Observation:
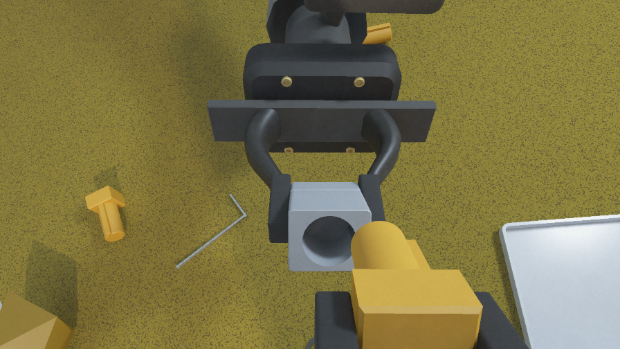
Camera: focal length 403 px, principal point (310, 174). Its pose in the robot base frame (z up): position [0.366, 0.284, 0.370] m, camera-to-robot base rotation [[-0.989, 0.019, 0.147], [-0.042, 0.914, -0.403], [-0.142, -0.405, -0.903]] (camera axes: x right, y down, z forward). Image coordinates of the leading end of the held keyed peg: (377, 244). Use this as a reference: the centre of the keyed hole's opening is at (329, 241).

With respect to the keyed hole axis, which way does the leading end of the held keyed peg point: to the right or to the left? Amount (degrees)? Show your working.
Leading end at (377, 244)
30 mm back along its center line: (397, 303)
If it were straight, that would be at (400, 296)
The difference has a component of 4.4 px to the left
At about 4.13 px/mm, that's 4.4 / 4.13 = 1.1 mm
Its tail end leans asin(1.1 / 30) = 2° that way, so its leading end points to the right
Answer: right, 2°
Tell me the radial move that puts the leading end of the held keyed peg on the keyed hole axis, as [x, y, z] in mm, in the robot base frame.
[14.3, 5.1, -1.2]
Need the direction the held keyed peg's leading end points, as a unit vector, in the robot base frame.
[0.14, -0.67, -0.73]
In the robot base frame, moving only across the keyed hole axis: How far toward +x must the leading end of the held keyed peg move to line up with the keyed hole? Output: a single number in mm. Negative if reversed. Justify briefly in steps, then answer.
Move to the right ≈ -15.2 mm, along [-0.96, -0.27, 0.02]
Move further from the camera ≈ 1.3 mm, along [-0.23, 0.74, -0.64]
x: -15.2 × -0.96 + 1.3 × -0.23 = 14.3 mm
Answer: 14.3
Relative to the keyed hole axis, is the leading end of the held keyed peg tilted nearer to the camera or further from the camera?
nearer
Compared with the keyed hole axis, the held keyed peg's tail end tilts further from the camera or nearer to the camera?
further
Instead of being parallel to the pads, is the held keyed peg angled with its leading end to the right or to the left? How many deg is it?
0°
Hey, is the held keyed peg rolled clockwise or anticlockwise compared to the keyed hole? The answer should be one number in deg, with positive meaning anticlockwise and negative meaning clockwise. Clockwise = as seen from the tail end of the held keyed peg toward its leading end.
0
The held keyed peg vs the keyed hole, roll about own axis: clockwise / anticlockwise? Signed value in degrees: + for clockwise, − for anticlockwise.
0
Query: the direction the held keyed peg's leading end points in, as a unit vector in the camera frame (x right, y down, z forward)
[0.00, -0.32, 0.95]
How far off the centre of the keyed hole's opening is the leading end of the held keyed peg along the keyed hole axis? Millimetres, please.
14.9 mm
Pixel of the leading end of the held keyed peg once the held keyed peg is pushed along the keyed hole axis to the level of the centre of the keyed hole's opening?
(370, 226)
